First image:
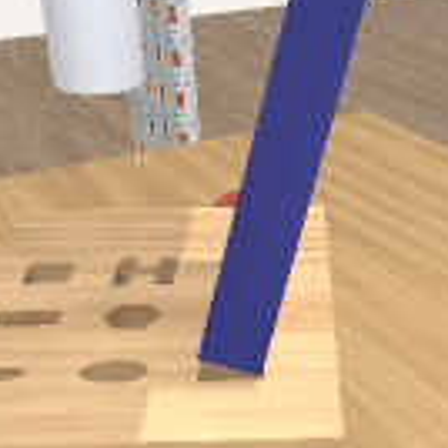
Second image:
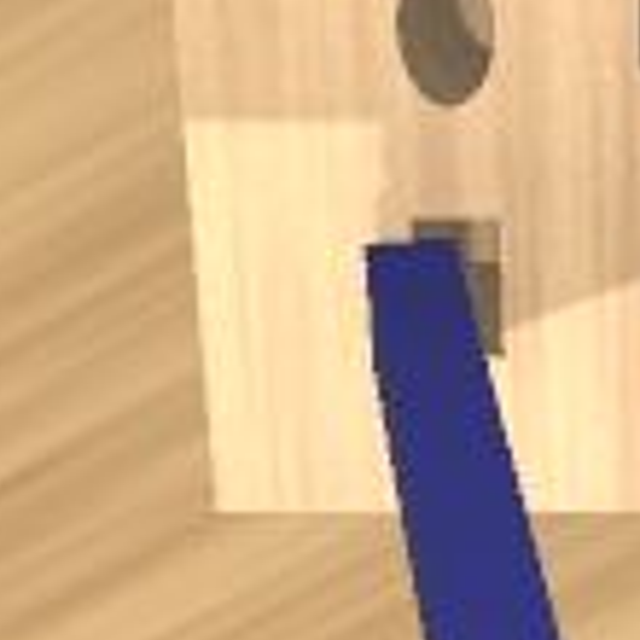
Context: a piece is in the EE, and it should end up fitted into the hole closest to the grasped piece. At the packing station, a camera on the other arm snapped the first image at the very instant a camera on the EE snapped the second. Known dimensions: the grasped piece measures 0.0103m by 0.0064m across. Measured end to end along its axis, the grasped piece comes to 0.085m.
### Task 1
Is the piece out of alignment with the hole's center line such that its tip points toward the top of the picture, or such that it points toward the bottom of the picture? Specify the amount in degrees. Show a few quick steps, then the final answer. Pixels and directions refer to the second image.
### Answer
Tip at x=412, y=300
30 mm back along its center line: x=465, y=537
If it were straight, that would be at x=341, y=413
The difference has a component of 134.4 px toward the bottom of the picture
At about 15.65 px/mm, that's 134.4 / 15.65 = 8.6 mm
Its back end leans asin(8.6 / 30) = 17° that way, so its tip points toward the top of the picture
Final answer: 17° up
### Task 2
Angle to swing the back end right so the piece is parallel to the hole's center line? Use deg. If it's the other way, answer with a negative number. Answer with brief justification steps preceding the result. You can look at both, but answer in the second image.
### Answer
Tip at x=412, y=300
30 mm back along its center line: x=465, y=537
If it were straight, that would be at x=341, y=413
The difference has a component of 111.3 px right
At about 16.37 px/mm, that's 111.3 / 16.37 = 6.8 mm
Its back end leans asin(6.8 / 30) = 13° that way, so its tip points left
Final answer: -13
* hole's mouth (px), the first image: x=231, y=368
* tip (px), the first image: x=230, y=361
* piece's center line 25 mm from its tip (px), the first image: x=270, y=209
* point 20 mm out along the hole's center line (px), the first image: x=223, y=257
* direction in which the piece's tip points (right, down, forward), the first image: [-0.27, 0.92, 0.28]
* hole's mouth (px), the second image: x=457, y=289
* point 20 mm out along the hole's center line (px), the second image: x=419, y=356
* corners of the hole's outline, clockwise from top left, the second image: x=408, y=218, x=499, y=218, x=505, y=358, x=415, y=358
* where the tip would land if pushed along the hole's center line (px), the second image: x=418, y=291
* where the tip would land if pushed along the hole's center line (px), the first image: x=231, y=378
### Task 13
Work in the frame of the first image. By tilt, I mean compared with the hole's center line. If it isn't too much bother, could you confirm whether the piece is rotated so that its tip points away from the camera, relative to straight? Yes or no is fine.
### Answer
No
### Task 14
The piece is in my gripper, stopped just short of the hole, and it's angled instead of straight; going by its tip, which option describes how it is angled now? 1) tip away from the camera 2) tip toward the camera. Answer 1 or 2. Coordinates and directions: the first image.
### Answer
2
